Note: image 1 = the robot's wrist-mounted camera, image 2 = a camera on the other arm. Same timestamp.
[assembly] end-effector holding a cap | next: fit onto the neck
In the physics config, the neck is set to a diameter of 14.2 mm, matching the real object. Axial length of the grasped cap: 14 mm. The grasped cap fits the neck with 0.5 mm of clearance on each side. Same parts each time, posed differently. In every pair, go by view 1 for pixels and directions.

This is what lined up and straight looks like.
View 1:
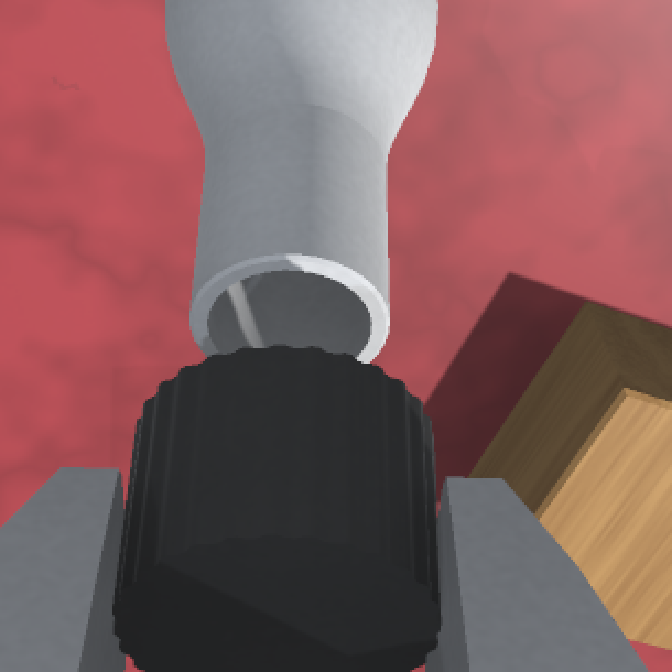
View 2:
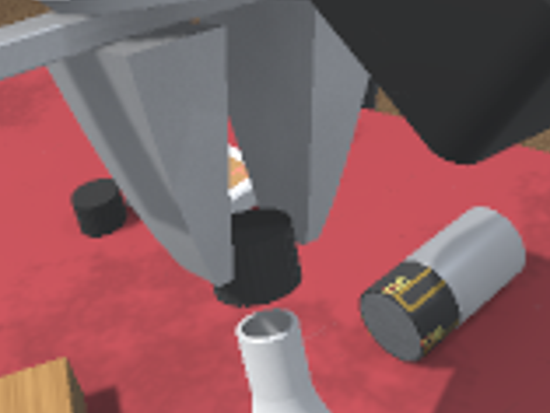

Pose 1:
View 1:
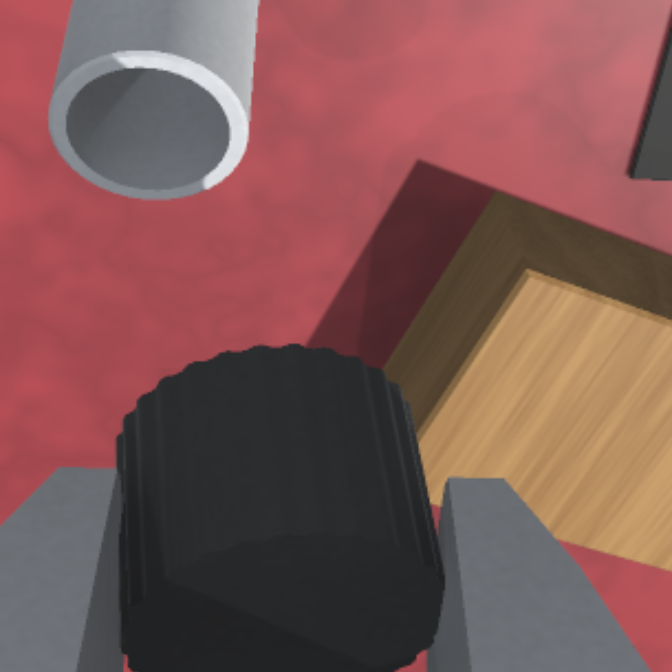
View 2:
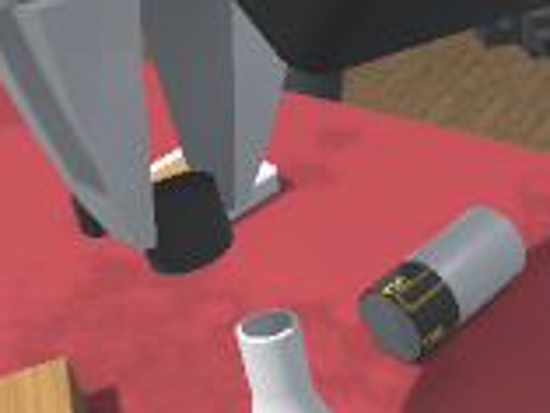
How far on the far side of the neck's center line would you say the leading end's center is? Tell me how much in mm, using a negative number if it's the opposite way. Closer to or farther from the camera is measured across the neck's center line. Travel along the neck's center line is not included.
+8.4
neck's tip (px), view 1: (148, 131)
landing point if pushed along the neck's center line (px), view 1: (277, 226)
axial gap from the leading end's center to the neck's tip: 20.2 mm
